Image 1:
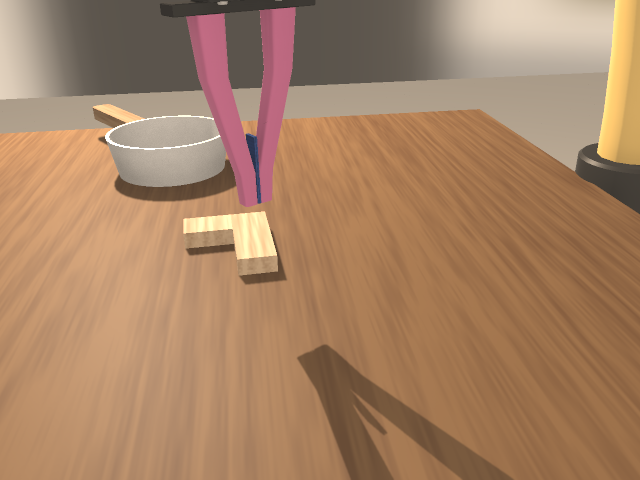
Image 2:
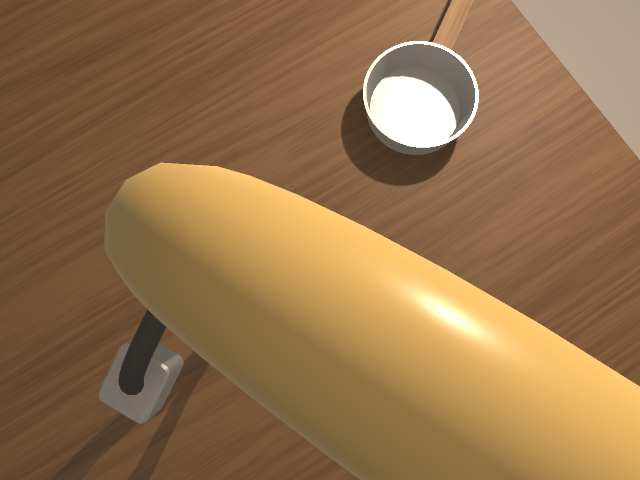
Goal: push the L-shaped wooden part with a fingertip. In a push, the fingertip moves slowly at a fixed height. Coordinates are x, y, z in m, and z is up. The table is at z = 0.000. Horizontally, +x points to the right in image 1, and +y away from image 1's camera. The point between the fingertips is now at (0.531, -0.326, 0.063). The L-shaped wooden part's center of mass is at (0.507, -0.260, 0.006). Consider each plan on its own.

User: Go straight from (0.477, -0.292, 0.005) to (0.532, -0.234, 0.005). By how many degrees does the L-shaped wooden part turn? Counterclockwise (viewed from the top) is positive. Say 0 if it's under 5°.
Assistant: 33

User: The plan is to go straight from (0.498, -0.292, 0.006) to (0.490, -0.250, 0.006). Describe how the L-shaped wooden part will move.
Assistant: It slides, and turns clockwise by about 10° (seen from above).

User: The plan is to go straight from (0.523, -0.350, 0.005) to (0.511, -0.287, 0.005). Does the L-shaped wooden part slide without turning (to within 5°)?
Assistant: Yes.

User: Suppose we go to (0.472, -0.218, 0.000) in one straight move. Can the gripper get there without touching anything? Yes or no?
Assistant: No

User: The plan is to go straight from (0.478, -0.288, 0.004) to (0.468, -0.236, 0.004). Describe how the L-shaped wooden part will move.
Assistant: It slides, and turns clockwise by about 40° (seen from above).

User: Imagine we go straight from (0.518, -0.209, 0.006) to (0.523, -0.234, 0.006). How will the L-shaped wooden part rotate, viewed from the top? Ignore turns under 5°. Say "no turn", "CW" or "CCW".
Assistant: CW

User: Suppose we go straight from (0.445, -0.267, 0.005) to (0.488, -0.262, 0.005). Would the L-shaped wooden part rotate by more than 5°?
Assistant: No.

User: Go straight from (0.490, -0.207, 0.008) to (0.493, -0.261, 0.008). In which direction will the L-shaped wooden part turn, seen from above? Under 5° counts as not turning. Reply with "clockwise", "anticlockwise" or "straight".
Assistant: anticlockwise

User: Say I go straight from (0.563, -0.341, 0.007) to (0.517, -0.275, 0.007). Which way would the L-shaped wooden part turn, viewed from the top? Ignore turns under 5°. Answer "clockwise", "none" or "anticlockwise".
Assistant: none

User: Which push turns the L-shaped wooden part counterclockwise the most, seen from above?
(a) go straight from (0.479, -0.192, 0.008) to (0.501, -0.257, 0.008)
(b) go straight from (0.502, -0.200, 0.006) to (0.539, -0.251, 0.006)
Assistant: (a)
